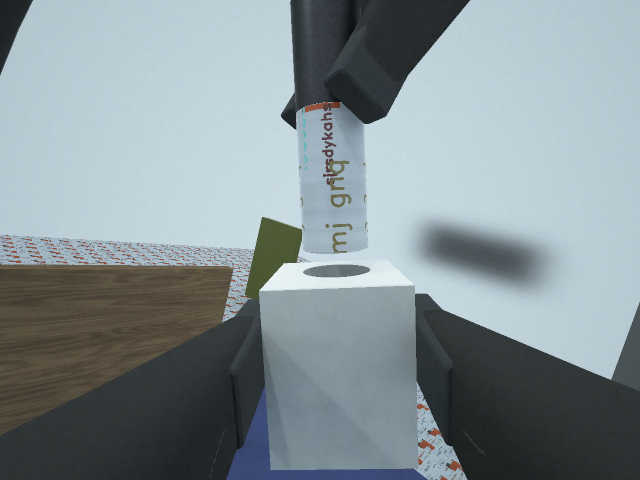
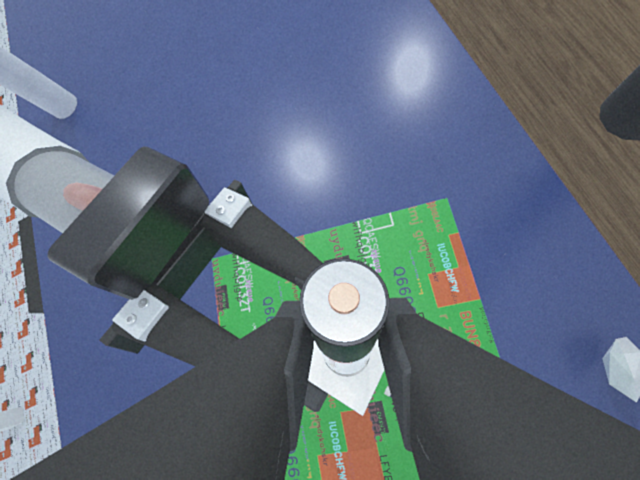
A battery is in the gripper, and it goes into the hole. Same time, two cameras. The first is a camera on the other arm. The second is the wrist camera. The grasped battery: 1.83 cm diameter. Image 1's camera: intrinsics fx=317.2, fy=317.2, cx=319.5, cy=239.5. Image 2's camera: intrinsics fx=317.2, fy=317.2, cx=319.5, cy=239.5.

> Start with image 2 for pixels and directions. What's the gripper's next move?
It's lined up and straight, so slide it straight in.
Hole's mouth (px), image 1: (336, 270)
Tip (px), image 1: (335, 249)
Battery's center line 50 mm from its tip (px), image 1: (327, 62)
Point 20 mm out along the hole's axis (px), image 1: (333, 199)
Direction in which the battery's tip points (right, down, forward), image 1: [0.05, 0.99, 0.09]
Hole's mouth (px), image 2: (346, 351)
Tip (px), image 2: (345, 348)
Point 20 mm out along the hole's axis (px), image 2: (346, 342)
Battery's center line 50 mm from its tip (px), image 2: (344, 317)
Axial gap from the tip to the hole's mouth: 6.0 mm
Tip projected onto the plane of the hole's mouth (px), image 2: (345, 350)
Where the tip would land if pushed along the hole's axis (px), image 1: (336, 270)
